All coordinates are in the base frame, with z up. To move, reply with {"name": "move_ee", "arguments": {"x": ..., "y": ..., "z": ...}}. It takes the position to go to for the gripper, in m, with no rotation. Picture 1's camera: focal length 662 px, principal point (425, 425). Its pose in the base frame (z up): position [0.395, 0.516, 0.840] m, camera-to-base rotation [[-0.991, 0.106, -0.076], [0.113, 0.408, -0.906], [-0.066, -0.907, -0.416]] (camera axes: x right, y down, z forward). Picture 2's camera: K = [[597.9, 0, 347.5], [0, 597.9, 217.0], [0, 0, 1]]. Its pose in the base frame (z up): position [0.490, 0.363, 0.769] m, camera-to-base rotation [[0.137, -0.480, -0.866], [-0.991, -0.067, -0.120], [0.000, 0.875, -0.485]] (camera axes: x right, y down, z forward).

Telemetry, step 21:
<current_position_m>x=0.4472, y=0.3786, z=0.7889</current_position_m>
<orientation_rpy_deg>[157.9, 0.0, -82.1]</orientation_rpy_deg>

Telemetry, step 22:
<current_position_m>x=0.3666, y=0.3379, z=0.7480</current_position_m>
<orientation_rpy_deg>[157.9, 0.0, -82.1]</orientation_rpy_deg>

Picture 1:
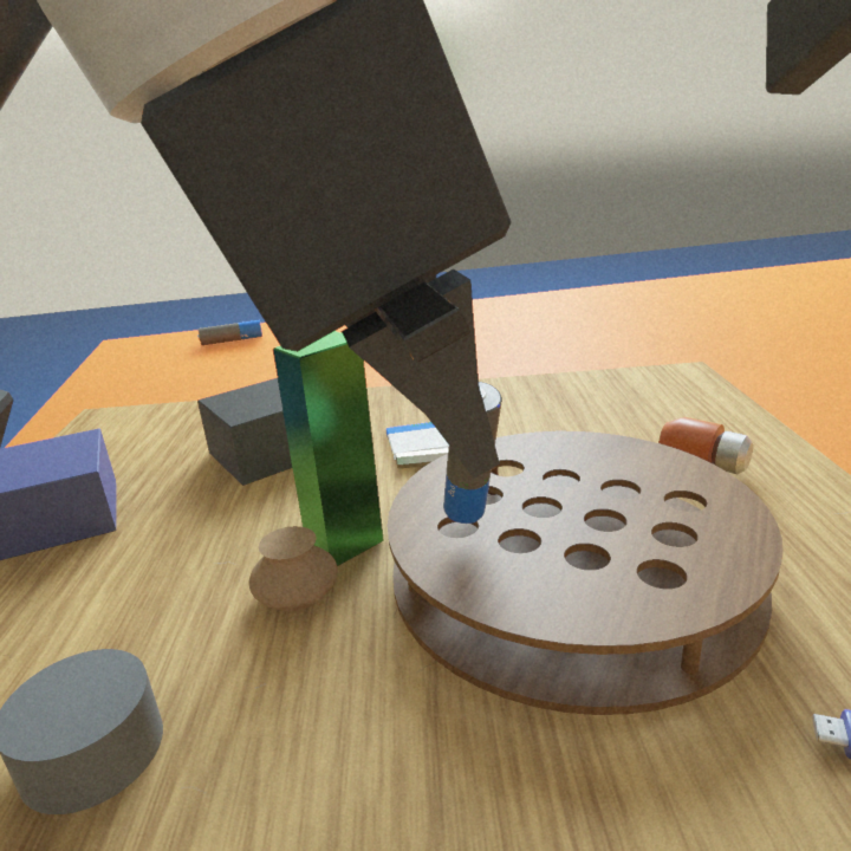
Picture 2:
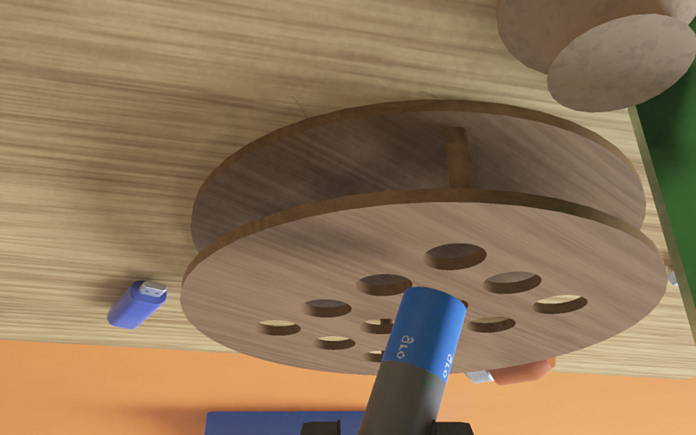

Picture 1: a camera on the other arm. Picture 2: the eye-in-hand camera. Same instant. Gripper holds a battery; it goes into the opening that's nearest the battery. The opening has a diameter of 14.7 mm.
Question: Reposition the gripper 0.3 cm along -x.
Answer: {"name": "move_ee", "arguments": {"x": 0.3636, "y": 0.3379, "z": 0.7480}}
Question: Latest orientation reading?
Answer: [157.9, 0.0, -82.1]
